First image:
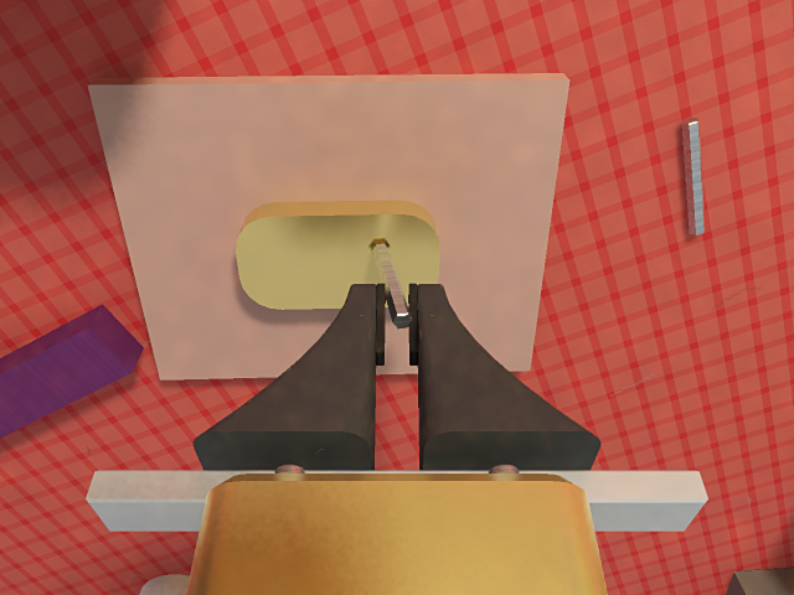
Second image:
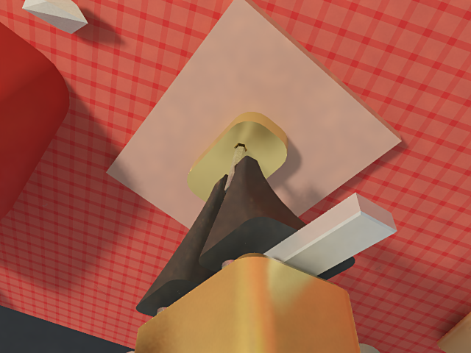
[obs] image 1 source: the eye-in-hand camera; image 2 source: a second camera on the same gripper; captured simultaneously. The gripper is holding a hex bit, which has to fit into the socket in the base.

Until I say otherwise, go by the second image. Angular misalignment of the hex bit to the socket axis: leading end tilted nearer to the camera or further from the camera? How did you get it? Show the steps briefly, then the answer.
Leading end at (240, 150)
10 mm back along its center line: (237, 161)
If it were straight, that would be at (236, 163)
The difference has a component of 2.4 px nearer to the camera
At about 1.98 px/mm, that's 2.4 / 1.98 = 1.2 mm
Its rear end leans asin(1.2 / 10) = 7° that way, so its leading end points further from the camera
=> further
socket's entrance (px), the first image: (379, 247)
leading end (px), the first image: (380, 250)
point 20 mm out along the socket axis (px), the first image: (381, 288)
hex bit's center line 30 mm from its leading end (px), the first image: (400, 313)
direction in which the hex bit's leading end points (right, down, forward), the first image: [-0.16, -0.52, 0.84]
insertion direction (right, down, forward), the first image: [-0.04, -0.54, 0.84]
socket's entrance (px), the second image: (240, 148)
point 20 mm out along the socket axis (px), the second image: (231, 175)
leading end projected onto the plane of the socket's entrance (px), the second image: (241, 148)
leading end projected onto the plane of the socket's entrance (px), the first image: (380, 247)
